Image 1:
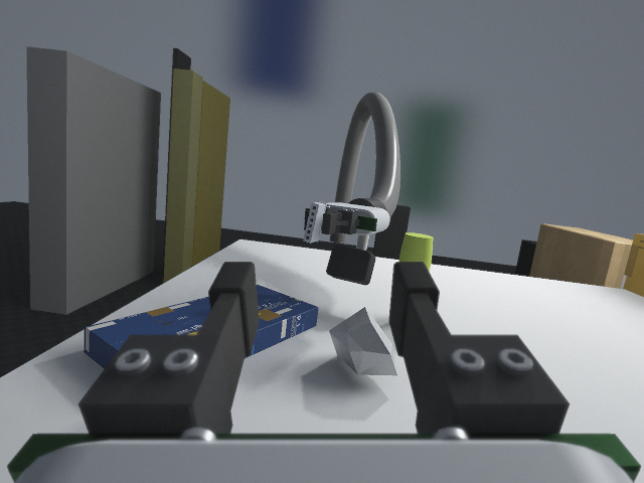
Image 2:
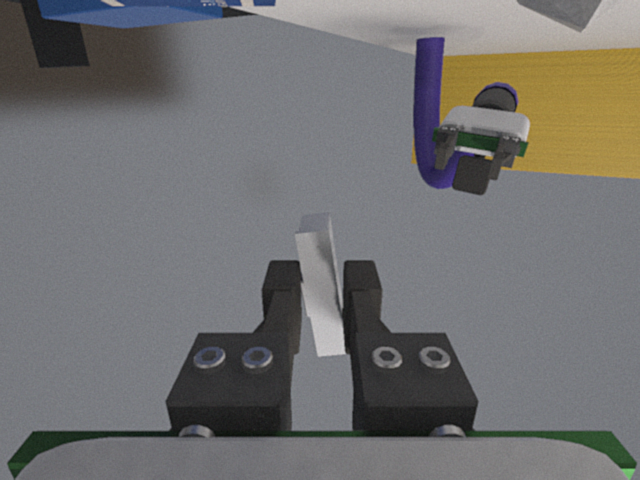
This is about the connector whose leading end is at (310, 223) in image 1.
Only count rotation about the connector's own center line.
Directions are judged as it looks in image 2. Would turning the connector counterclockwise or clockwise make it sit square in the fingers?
Clockwise

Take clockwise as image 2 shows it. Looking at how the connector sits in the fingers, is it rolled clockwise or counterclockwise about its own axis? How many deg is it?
Counterclockwise, 8°
